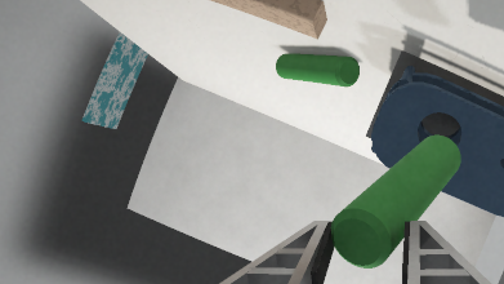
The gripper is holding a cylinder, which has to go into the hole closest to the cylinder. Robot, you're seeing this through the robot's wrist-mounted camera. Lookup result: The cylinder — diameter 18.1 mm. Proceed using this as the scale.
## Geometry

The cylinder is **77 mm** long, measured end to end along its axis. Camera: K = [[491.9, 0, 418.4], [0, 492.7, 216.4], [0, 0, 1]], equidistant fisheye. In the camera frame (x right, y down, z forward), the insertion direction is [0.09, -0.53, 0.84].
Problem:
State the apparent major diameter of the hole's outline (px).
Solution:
44 px
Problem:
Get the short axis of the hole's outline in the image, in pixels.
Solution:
41 px
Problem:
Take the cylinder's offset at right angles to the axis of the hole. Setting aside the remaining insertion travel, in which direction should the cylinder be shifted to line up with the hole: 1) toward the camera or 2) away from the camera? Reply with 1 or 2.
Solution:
2
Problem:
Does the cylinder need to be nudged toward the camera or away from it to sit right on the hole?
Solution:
Away from it
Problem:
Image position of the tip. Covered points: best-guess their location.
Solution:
(440, 155)
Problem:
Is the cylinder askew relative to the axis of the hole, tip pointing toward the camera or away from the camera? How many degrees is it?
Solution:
away, 5 degrees
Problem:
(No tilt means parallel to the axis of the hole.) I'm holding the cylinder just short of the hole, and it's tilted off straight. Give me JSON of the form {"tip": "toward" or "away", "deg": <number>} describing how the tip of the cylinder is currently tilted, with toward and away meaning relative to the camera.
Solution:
{"tip": "away", "deg": 5}
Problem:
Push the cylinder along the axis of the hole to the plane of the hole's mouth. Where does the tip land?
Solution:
(443, 128)
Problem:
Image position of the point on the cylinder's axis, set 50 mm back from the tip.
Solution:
(393, 203)
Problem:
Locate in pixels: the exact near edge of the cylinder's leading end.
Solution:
(443, 139)
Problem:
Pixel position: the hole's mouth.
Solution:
(439, 133)
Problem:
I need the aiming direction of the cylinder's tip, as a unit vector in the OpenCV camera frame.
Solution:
[0.33, -0.41, 0.85]
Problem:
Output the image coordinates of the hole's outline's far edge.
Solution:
(436, 153)
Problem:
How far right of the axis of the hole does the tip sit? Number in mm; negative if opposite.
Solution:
1.6
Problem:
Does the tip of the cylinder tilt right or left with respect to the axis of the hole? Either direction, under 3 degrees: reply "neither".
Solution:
right
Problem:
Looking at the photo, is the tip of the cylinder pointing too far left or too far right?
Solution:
It's pointing too far right.
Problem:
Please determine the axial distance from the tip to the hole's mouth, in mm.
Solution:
28.8 mm
